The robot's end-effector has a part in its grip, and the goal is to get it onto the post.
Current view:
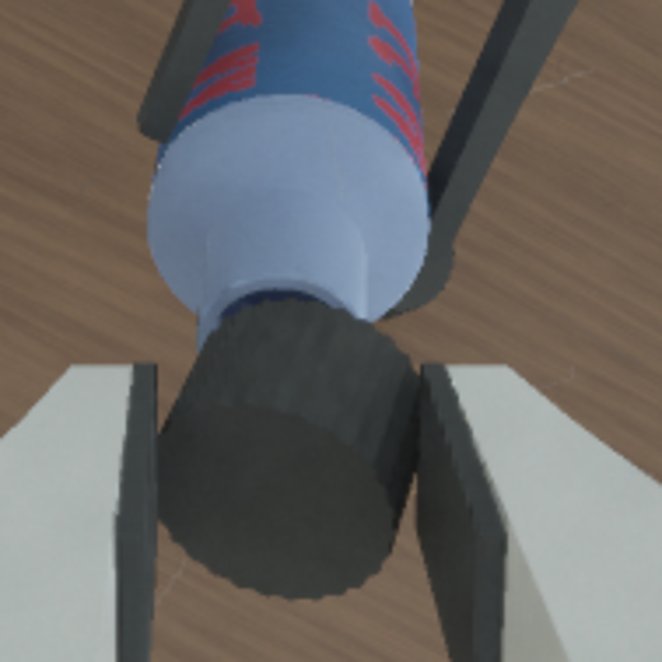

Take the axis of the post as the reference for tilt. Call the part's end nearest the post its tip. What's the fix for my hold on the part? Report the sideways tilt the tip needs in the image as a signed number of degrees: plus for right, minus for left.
-14°
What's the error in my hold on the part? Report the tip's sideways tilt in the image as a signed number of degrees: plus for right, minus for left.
14°
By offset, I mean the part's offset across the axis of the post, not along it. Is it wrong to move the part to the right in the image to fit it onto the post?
Yes
